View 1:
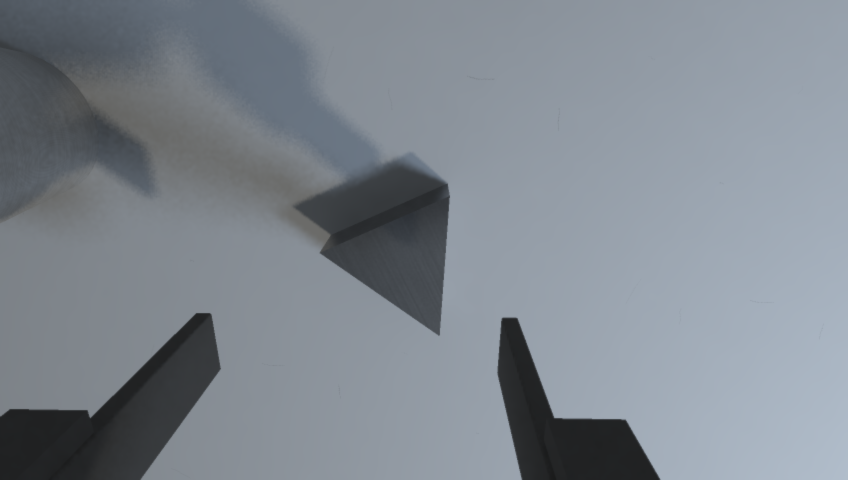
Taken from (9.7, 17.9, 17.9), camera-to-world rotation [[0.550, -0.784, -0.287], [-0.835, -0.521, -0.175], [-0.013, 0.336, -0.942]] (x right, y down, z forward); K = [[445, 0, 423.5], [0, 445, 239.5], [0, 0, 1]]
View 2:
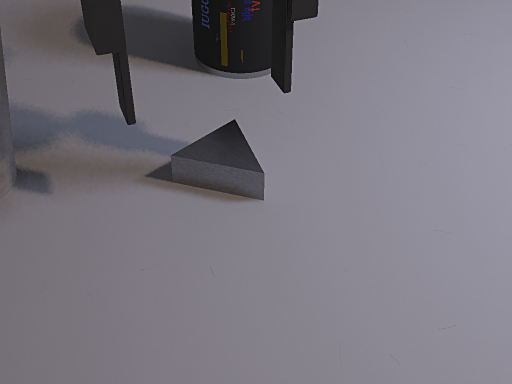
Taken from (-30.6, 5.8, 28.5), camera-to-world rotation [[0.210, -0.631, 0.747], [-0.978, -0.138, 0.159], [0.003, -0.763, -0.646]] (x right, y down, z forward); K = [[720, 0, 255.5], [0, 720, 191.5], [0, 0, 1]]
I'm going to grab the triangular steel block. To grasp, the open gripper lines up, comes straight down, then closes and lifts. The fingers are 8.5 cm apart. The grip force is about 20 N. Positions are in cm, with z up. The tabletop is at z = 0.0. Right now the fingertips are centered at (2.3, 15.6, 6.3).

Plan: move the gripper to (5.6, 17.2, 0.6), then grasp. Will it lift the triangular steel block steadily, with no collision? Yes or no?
No

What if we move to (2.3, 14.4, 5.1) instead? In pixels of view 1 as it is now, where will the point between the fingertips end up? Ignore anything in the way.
(394, 339)

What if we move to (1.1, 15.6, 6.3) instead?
(338, 370)

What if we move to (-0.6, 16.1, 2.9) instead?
(324, 339)

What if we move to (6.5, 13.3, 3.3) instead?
(490, 240)

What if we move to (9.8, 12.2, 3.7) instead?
(579, 181)

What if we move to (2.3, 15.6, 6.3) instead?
(357, 342)
